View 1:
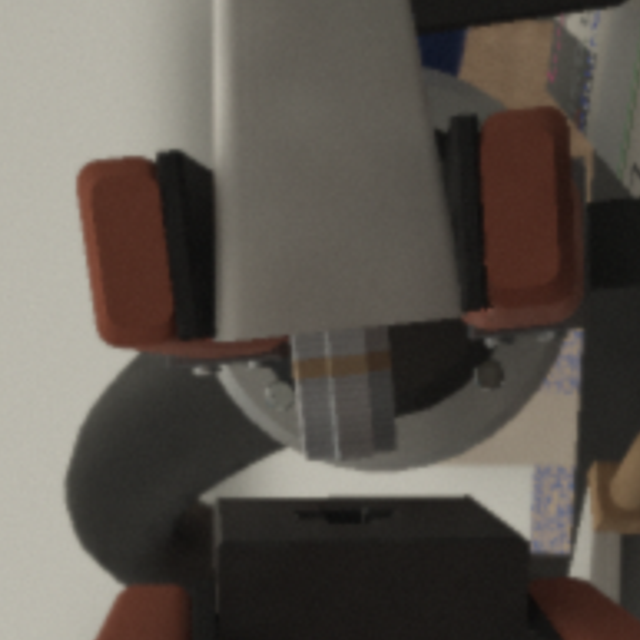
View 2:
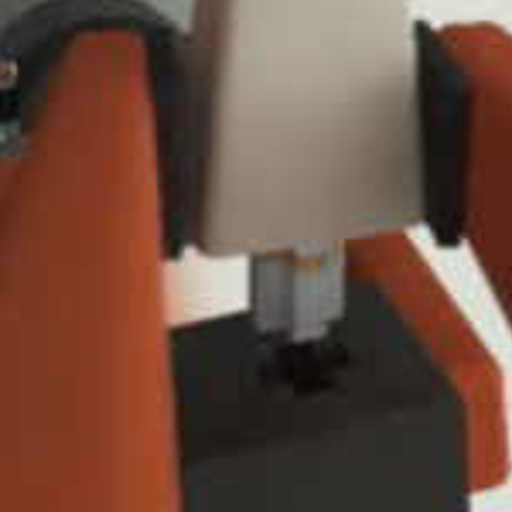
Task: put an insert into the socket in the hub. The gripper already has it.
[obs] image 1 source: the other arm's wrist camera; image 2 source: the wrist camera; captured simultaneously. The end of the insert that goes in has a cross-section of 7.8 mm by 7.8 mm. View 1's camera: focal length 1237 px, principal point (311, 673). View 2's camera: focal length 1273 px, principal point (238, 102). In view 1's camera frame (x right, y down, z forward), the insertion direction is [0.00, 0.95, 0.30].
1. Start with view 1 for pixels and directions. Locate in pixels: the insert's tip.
(349, 454)

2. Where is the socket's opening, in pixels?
(347, 514)

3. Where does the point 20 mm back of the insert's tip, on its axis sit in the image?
(327, 206)

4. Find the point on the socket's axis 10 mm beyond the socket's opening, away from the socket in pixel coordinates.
(349, 396)

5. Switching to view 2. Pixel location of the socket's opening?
(300, 364)

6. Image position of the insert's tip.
(294, 315)

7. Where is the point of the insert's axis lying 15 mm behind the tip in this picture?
(297, 161)

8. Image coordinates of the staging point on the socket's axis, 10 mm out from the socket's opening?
(290, 267)

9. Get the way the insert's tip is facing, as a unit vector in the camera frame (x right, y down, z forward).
[0.00, 0.92, 0.39]

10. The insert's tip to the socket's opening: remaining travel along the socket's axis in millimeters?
5.1 mm

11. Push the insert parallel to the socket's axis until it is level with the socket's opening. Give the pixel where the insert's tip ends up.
(299, 364)

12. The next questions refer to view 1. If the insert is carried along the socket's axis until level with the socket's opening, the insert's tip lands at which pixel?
(348, 514)

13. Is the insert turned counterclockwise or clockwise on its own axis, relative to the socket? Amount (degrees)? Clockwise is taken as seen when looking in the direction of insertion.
3° counterclockwise

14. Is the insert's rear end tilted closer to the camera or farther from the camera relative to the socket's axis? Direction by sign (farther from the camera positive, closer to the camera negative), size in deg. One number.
1

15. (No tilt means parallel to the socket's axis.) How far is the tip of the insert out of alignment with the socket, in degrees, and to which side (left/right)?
6 degrees, right

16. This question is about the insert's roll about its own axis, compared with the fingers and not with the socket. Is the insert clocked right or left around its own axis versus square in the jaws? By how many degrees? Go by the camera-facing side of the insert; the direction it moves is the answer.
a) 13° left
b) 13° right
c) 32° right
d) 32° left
b

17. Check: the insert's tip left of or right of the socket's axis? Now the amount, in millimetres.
0.1 mm right

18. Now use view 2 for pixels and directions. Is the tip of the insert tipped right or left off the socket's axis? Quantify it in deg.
6° left

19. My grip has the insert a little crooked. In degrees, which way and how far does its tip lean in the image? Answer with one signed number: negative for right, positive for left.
6°
